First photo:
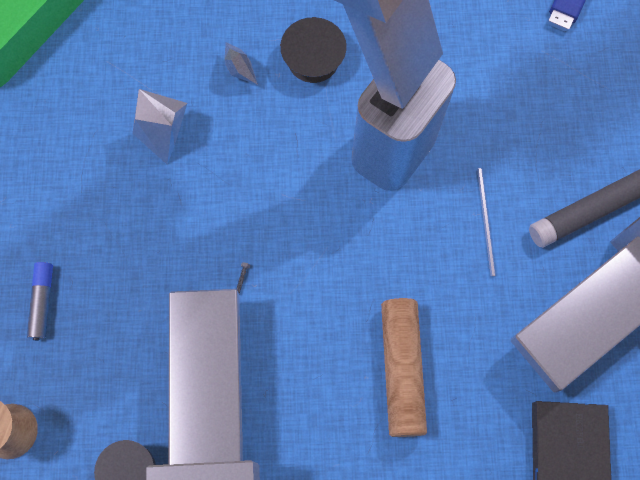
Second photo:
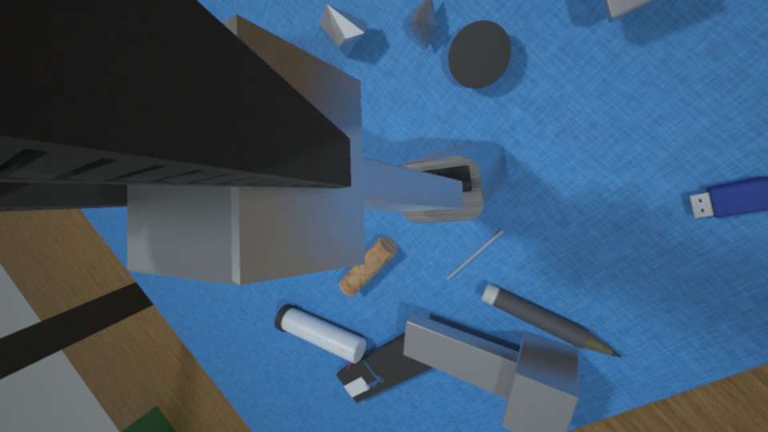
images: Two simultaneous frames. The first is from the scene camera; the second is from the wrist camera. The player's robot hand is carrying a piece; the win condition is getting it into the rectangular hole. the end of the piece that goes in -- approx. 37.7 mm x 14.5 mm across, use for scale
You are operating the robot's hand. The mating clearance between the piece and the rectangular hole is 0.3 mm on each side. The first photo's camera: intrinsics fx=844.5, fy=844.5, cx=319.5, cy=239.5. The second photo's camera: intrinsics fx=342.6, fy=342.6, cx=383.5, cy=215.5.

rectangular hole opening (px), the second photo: (438, 181)
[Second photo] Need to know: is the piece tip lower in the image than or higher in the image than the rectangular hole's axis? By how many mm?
5.7 mm lower
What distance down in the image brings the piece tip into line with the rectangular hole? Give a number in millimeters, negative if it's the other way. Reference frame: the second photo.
-5.7
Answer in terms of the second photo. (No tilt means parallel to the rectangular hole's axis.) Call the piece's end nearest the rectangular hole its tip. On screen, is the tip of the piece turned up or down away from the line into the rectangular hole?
down
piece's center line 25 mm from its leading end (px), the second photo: (407, 194)
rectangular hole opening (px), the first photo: (400, 83)
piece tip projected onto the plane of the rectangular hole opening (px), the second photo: (439, 191)
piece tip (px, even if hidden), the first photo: (412, 76)
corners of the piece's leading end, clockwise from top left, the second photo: (403, 188), (461, 182), (461, 206), (403, 210)
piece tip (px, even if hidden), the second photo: (430, 197)
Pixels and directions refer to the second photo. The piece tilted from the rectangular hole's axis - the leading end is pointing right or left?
right
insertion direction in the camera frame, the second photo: [0.47, -0.29, 0.83]
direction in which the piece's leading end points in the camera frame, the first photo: [0.28, 0.38, 0.88]
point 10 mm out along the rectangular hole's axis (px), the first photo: (402, 74)
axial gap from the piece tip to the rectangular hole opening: 14.7 mm
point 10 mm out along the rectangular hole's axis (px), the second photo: (432, 185)
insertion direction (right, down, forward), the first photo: [-0.01, 0.28, 0.96]
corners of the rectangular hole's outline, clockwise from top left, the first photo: (409, 49), (432, 64), (391, 117), (368, 102)
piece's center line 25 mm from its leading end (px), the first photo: (403, 48)
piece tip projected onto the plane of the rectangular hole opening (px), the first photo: (409, 89)
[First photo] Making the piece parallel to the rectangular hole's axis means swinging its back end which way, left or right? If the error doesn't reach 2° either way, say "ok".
right
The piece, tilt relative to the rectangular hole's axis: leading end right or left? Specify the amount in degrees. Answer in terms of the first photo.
18° right
